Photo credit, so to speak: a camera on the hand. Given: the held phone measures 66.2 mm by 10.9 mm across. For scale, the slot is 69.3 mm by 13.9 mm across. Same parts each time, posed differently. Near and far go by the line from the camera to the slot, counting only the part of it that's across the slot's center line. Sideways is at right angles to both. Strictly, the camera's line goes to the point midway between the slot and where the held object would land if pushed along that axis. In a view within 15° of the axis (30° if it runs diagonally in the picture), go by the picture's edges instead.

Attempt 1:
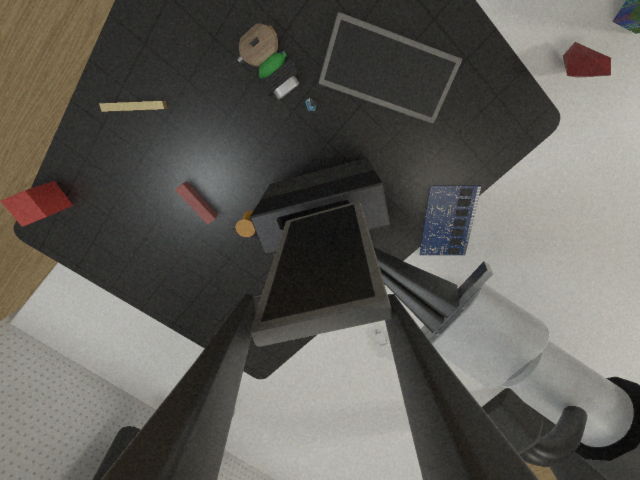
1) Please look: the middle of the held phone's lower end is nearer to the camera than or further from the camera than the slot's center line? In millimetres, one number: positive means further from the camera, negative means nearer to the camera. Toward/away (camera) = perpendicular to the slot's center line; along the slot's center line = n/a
-6.1
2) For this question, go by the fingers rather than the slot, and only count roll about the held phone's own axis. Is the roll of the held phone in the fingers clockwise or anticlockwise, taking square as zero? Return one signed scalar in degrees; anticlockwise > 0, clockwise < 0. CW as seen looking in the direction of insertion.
16.7
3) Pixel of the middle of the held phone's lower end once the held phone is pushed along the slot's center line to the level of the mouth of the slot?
(324, 210)

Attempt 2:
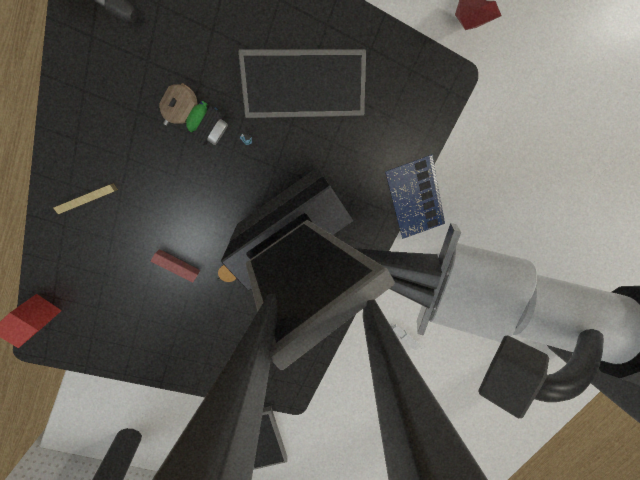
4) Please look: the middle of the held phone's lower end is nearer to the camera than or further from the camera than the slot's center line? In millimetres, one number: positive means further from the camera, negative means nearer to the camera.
-0.9
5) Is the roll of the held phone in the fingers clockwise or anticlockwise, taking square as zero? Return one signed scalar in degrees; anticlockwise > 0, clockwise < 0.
32.0
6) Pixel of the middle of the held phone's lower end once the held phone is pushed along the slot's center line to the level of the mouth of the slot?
(280, 237)

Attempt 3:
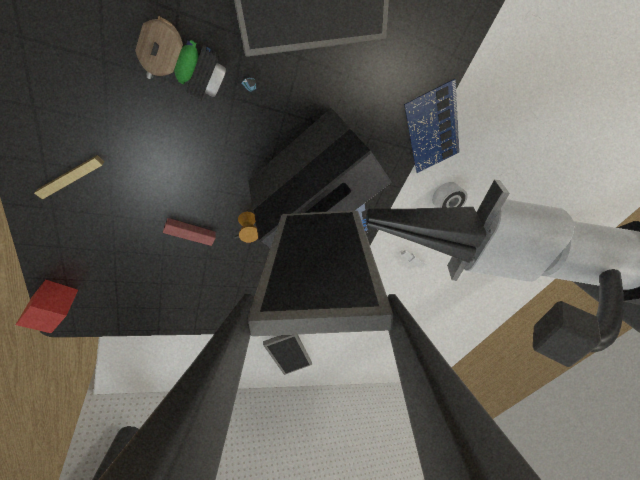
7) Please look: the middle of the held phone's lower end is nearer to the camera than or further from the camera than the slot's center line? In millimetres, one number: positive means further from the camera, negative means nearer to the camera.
0.3
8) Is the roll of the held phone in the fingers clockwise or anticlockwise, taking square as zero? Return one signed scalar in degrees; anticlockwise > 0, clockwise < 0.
3.2
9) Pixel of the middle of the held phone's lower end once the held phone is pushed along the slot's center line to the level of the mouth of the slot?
(317, 211)

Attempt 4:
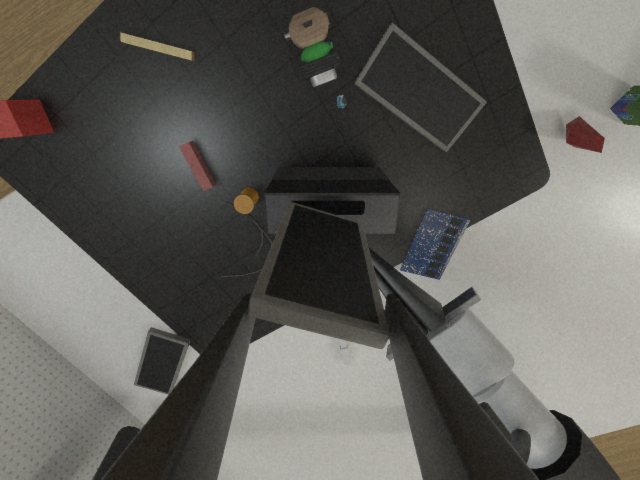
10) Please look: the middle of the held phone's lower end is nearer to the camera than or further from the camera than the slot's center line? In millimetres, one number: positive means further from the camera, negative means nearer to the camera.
1.1
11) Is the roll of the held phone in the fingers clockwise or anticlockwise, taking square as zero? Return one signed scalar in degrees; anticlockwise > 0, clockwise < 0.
-16.5
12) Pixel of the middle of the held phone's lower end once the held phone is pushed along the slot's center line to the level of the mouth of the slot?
(324, 209)

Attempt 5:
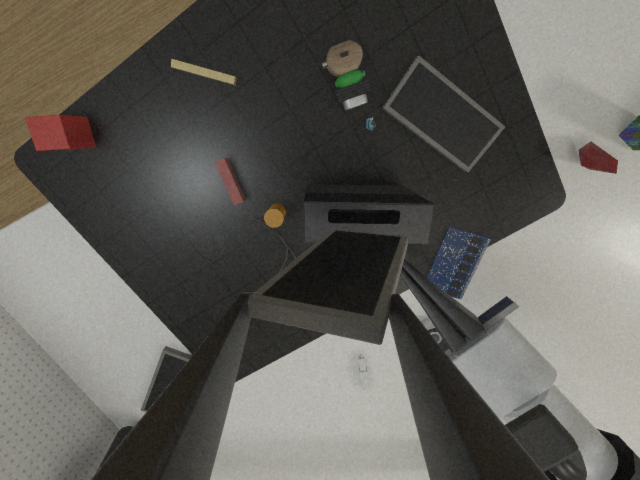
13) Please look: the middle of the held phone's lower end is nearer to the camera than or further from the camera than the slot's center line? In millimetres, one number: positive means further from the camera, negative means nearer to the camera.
8.2
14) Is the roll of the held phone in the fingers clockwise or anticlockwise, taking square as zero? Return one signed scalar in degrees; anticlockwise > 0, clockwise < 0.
-0.2
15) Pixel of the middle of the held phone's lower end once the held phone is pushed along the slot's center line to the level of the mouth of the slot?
(362, 226)

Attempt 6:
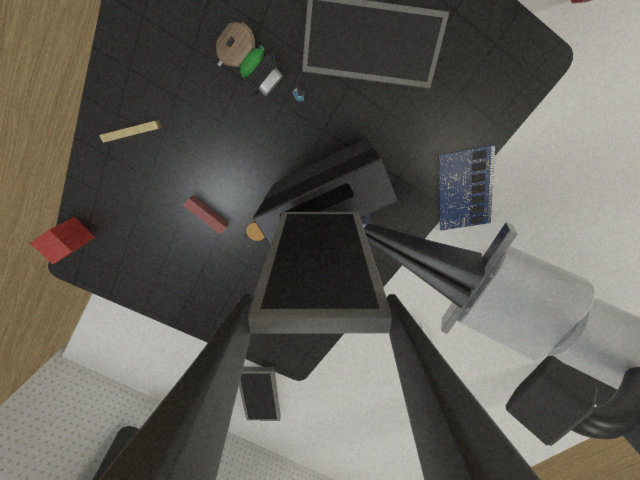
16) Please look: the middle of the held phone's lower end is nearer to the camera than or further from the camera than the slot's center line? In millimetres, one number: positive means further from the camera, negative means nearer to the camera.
6.9
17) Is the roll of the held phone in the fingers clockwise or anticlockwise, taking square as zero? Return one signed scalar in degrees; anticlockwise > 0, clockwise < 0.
0.0
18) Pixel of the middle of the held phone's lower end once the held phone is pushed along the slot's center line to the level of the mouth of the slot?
(320, 213)

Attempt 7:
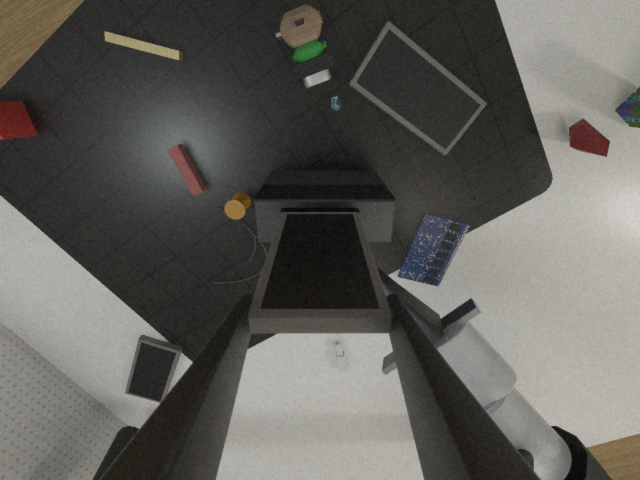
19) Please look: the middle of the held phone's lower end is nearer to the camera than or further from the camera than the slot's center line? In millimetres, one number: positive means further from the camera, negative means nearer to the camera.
0.0
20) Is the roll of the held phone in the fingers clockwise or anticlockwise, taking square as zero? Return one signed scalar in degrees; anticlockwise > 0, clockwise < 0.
0.0
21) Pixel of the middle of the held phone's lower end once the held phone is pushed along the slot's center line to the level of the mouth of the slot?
(320, 215)

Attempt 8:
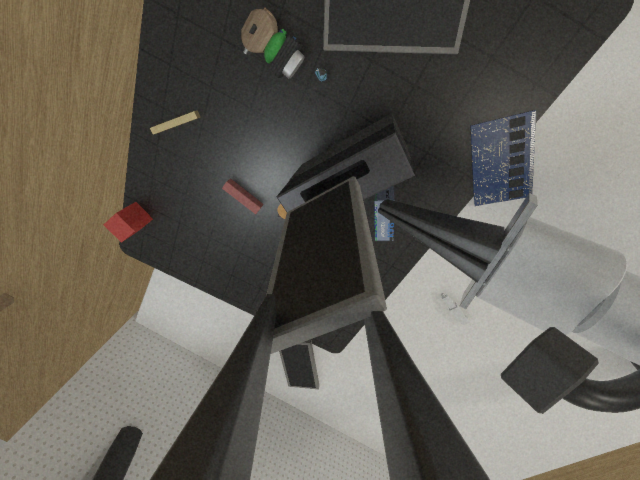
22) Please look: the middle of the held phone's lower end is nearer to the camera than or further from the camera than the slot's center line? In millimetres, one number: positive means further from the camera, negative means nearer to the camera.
5.0
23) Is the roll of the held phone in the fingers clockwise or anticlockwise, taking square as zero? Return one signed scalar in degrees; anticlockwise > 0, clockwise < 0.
30.9
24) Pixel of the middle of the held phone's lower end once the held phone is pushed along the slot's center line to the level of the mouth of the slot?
(328, 186)
